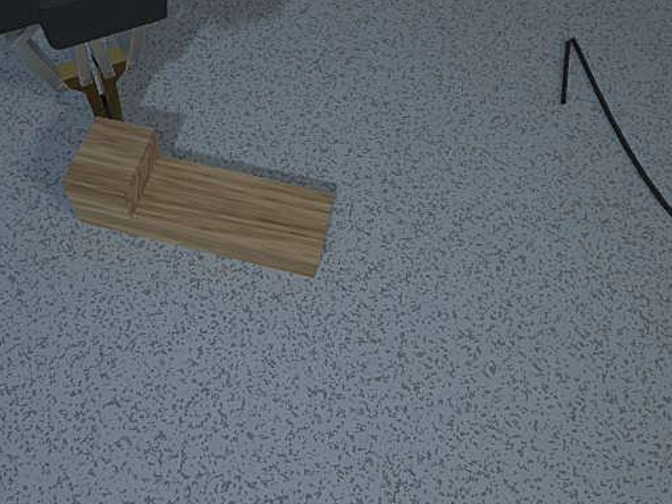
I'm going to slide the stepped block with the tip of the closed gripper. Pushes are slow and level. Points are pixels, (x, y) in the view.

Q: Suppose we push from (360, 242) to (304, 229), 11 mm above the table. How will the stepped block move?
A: It slides along with almost no turn.
